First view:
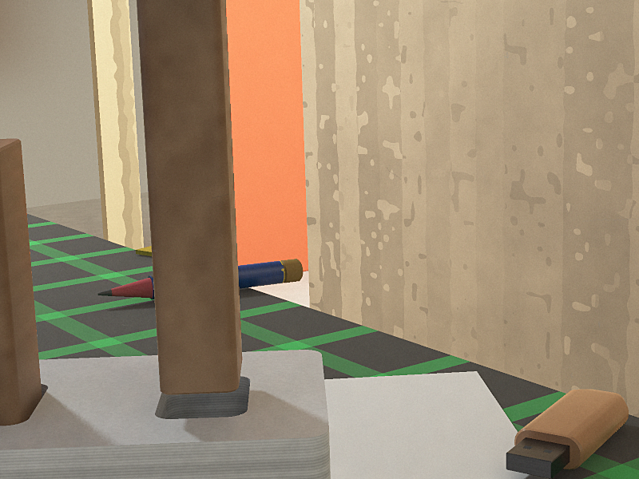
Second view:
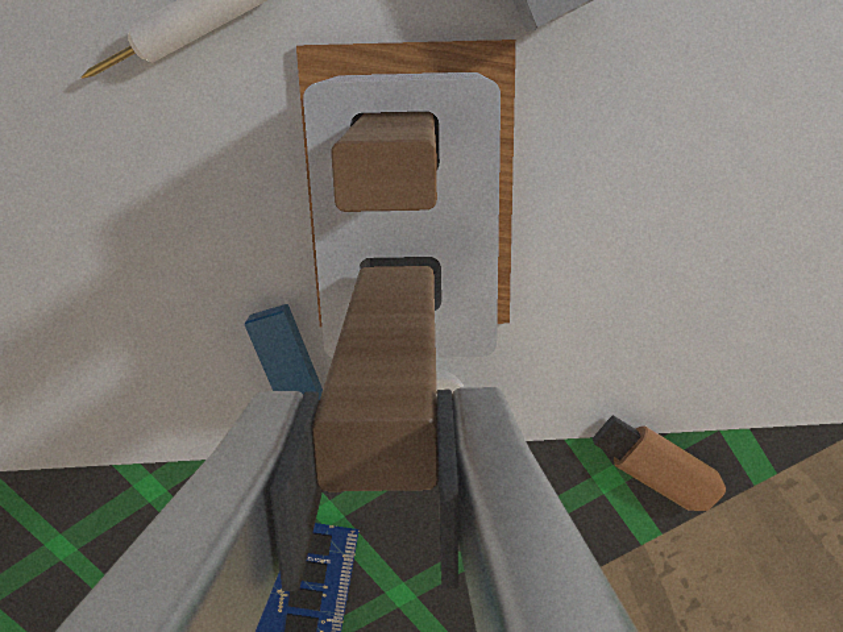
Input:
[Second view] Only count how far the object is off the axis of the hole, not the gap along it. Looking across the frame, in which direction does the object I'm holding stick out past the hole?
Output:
To the left.
